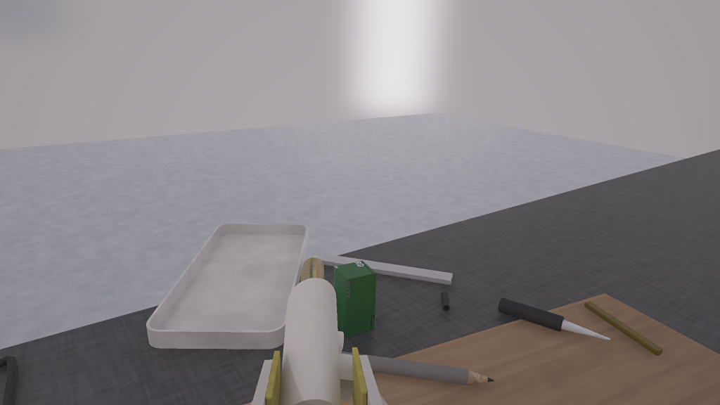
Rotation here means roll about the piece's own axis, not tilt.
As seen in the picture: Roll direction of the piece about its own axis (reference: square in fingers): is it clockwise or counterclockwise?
Clockwise

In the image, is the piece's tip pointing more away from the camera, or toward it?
Away
